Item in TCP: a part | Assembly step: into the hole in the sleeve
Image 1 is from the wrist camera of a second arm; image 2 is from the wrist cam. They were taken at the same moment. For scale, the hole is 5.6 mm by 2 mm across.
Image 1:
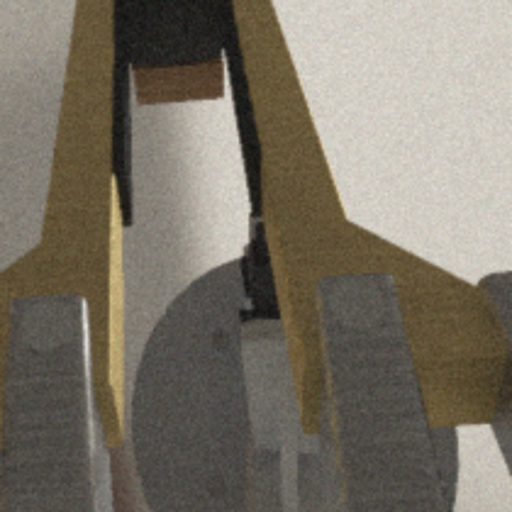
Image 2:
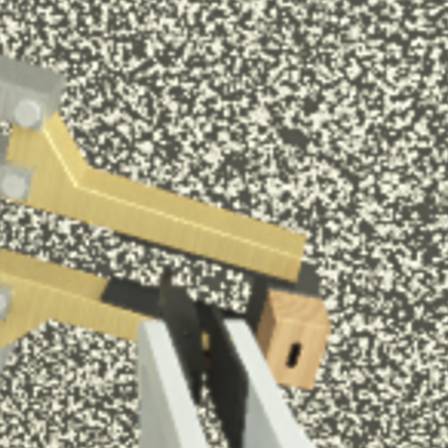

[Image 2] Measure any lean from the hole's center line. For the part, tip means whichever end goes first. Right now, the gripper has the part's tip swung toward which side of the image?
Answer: Left

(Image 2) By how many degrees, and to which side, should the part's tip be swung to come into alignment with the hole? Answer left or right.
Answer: 4 degrees, right

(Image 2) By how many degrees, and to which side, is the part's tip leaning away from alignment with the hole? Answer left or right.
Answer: 4 degrees, left

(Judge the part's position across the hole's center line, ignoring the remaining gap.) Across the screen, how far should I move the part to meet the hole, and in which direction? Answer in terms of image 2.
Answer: 19 mm to the right

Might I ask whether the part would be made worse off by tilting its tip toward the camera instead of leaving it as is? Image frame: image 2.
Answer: No

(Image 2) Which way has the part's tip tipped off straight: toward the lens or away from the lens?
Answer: Away from the lens, by 2°.

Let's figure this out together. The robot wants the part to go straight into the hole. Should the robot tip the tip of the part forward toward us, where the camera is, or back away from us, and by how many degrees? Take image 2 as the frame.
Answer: Forward toward us, 2 degrees.

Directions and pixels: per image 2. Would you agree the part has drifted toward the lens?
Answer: Yes

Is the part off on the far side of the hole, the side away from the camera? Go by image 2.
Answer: No

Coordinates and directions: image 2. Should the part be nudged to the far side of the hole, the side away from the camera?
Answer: Yes
